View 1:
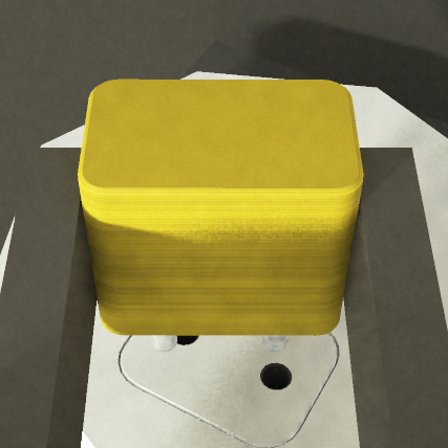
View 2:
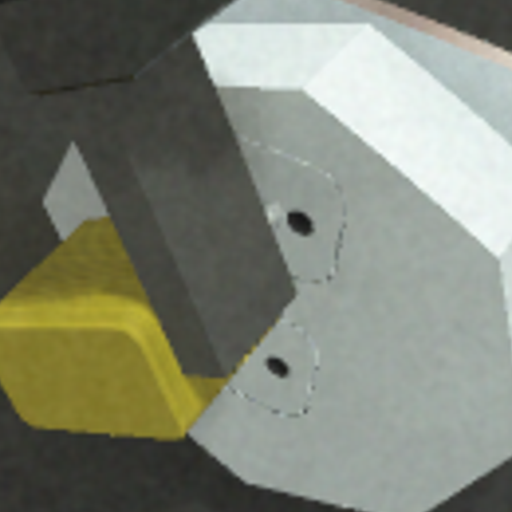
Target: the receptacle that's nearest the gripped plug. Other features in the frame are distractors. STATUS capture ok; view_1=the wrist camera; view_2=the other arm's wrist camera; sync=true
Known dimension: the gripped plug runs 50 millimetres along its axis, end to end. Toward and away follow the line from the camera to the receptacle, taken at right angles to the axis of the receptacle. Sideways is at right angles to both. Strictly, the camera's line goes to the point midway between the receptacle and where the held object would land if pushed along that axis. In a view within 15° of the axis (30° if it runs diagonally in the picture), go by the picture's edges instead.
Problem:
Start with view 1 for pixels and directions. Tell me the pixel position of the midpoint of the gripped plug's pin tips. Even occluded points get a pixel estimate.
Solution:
[219, 343]
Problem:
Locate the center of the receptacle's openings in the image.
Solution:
[229, 354]
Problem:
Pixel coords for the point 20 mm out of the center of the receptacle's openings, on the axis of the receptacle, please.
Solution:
[232, 286]
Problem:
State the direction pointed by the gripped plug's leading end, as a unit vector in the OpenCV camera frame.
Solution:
[0.00, 0.68, 0.73]
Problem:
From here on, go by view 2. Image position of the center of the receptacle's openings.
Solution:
[255, 203]
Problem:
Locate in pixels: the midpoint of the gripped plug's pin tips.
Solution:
[232, 211]
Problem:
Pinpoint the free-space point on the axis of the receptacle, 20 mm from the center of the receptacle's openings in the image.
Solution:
[199, 263]
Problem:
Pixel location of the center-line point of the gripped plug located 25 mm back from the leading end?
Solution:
[158, 289]
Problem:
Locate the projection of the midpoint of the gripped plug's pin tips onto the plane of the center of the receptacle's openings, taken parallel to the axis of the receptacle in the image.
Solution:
[256, 186]
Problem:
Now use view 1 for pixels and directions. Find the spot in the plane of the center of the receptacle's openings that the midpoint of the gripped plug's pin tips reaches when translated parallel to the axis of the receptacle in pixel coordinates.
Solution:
[218, 371]
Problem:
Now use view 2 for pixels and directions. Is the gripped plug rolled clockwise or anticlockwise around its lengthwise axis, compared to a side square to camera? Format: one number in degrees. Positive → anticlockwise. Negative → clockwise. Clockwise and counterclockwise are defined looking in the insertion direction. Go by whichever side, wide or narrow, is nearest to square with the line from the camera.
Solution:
-34
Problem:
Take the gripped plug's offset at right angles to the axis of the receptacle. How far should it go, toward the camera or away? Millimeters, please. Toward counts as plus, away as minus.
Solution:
-4 mm
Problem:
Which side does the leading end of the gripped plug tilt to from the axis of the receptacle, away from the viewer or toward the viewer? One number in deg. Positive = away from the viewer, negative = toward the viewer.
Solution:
1
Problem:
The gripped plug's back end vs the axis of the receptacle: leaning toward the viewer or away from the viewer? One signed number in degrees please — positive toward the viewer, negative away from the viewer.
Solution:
1
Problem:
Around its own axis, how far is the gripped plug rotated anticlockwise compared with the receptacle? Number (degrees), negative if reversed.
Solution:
29
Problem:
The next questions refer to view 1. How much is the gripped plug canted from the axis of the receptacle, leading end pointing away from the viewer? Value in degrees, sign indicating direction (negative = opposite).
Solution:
1
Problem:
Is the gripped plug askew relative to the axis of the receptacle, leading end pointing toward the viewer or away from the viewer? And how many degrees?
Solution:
1 deg away
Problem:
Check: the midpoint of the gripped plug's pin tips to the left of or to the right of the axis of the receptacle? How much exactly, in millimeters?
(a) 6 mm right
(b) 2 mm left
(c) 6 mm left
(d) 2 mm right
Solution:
b
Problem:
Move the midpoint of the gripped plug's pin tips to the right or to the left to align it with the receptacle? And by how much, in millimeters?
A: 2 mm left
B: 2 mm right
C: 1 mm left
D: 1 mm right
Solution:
B
